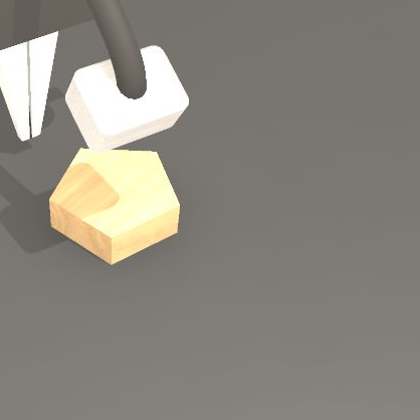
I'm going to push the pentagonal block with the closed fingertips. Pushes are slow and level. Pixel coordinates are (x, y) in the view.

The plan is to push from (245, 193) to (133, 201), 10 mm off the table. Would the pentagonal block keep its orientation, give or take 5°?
Yes.
